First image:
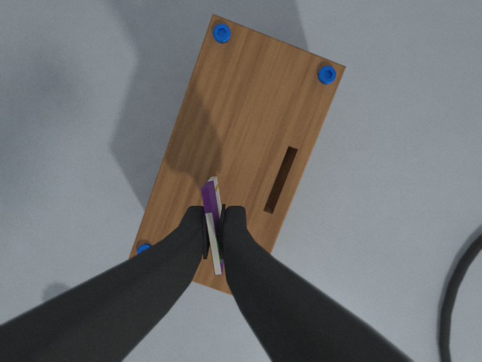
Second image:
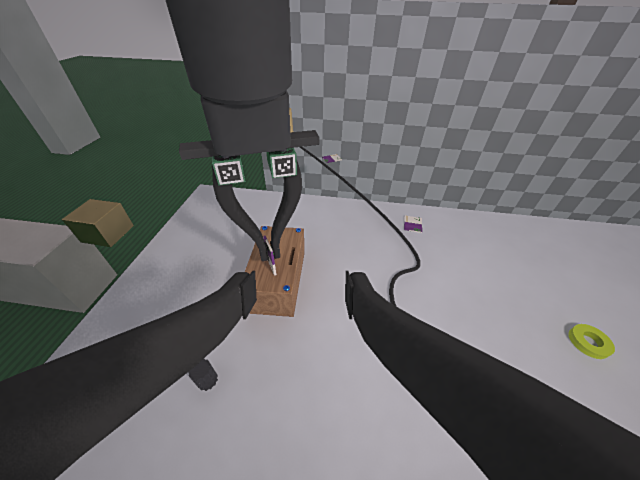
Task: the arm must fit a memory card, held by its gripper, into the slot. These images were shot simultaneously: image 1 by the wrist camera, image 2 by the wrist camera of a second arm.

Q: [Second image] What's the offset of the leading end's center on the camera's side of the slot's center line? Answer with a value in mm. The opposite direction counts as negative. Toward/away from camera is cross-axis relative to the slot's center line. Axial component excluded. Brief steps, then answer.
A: Leading end at (271, 267), slot at (291, 255)
Gap along the axis ≈ 0.3 mm
Pushed straight in, it lands at (271, 267)
Its miss has a component of 8.9 px nearer to the camera
Scale that way ≈ 0.71 px/mm
Offset = 8.9 / 0.71 = 12.5 mm
Answer: 12.5
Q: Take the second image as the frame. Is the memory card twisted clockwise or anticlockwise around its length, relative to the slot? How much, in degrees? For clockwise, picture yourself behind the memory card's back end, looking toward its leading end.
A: 29° anticlockwise
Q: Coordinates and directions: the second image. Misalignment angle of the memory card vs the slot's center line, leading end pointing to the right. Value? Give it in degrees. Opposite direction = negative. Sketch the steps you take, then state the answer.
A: Leading end at (271, 267)
30 mm back along its center line: (268, 244)
If it were straight, that would be at (268, 245)
The difference has a component of 0.0 px to the left
At about 1.11 px/mm, that's 0.0 / 1.11 = 0.0 mm
Its back end leans asin(0.0 / 30) = 0° that way
Answer: 0
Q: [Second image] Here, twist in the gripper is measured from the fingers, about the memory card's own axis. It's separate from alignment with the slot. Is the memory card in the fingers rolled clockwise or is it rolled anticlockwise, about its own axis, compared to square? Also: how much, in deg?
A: 8° anticlockwise
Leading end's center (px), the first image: (218, 208)
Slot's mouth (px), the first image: (280, 180)
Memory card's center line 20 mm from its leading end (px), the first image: (215, 221)
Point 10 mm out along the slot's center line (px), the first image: (284, 184)
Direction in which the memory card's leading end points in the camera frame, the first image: [0.00, -0.11, 0.99]
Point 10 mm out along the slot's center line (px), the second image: (291, 248)
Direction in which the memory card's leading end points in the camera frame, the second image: [-0.01, 0.72, 0.69]
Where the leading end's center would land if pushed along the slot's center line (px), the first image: (219, 208)
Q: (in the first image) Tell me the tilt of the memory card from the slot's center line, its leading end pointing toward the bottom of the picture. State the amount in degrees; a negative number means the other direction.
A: 1
